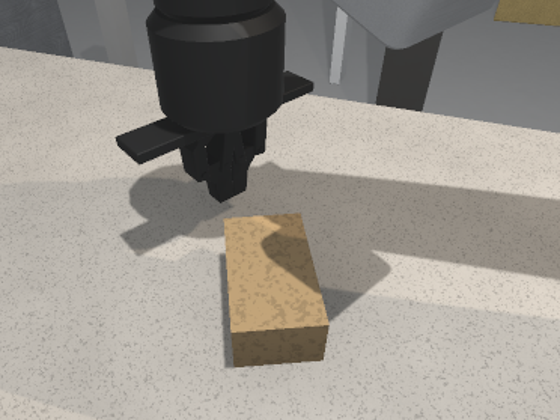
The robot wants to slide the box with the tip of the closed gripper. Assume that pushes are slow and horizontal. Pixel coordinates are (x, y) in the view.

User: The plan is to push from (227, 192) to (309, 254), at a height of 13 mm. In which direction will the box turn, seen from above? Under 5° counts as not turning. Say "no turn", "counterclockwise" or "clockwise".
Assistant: clockwise
